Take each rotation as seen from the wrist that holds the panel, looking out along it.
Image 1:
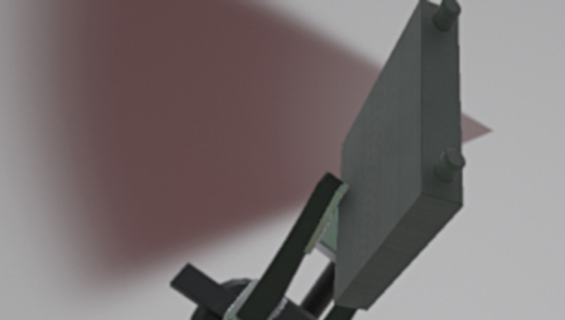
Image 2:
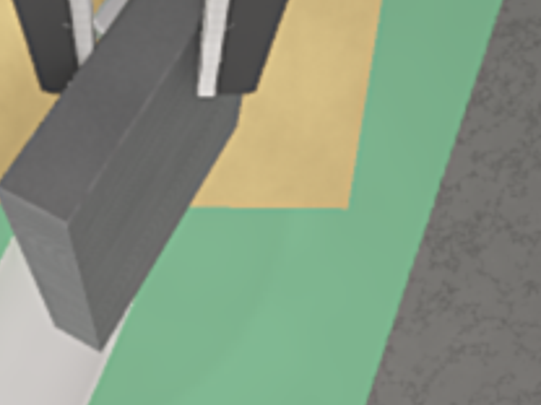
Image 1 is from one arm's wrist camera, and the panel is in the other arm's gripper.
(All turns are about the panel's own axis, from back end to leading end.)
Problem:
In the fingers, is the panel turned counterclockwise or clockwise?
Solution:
clockwise
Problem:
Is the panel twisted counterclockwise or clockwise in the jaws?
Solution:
clockwise
